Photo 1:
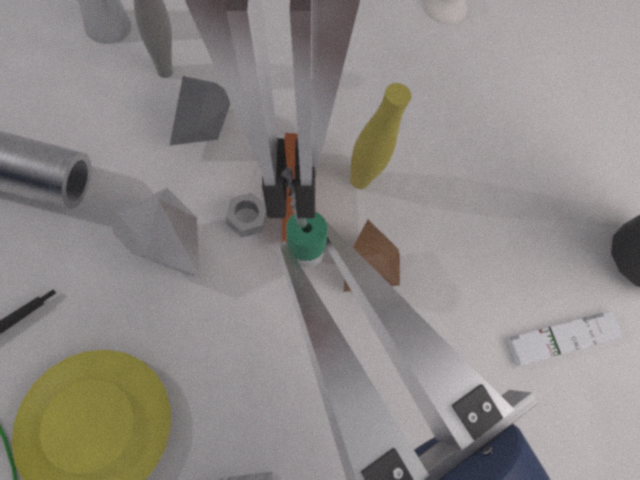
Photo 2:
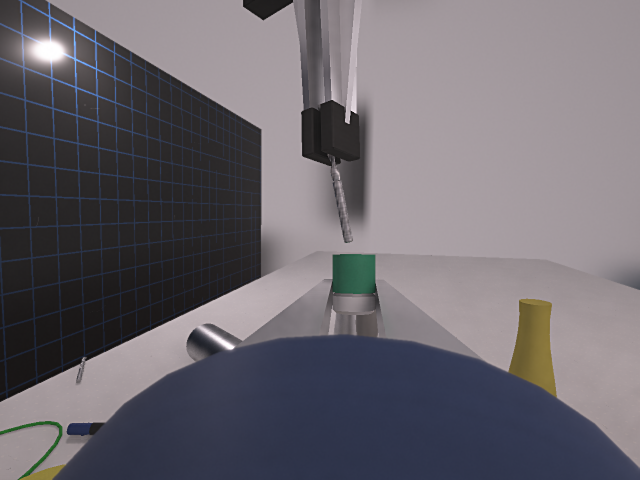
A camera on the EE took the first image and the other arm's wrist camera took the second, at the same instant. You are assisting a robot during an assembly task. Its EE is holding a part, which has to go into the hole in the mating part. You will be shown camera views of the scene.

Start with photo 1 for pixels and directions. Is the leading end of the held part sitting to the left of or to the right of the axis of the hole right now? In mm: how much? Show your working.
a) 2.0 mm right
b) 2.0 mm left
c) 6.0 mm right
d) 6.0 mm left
Leading end at (302, 223), hole at (306, 227)
Gap along the axis ≈ 5.2 mm
Pushed straight in, it lands at (302, 229)
Its miss has a component of 4.6 px to the left
Scale that way ≈ 2.32 px/mm
Offset = 4.6 / 2.32 = 2.0 mm
So: b
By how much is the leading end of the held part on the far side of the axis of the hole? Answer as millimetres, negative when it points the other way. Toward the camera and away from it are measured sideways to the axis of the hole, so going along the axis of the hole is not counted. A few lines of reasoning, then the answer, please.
Photo 1: leading end at (302, 223), hole at (306, 227)
Photo 2: leading end at (348, 242), hole at (353, 254)
Let g be the gap along the axis, d the offset away from photo 1's camera, and s the offset to the right in photo 1
s ≈ -2.0 mm
In photo 1 it looks 1.7 mm out along the axis: 0.46 g + 0.89 d + 0.01 s = 1.7
In photo 2 it looks 5.2 mm out along the axis: 1.0 g - 0.02 d + 0.01 s = 5.2
Solving: g = 5.2 mm, d = -0.8 mm
So: -0.8
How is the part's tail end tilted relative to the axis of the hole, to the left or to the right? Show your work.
Leading end at (302, 223)
50 mm back along its center line: (289, 180)
If it were straight, that would be at (303, 152)
The difference has a component of 13.7 px to the left
At about 3.05 px/mm, that's 13.7 / 3.05 = 4.5 mm
Its tail end leans asin(4.5 / 50) = 5° that way, so its leading end points to the right
So: Left
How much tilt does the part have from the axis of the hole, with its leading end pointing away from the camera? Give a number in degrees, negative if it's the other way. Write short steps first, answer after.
If it were straight, the part would be seen about 28° from end-on
It's seen about 17° from end-on
Its tail end leans 28 - 17 = 11° nearer to the camera, so its leading end points further from the camera
So: +11
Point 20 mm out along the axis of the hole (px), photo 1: (307, 204)
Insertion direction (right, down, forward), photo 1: [-0.04, 0.44, 0.90]
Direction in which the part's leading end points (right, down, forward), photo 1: [0.05, 0.25, 0.97]
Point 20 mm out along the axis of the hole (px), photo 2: (353, 207)
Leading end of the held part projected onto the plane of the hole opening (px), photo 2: (348, 254)
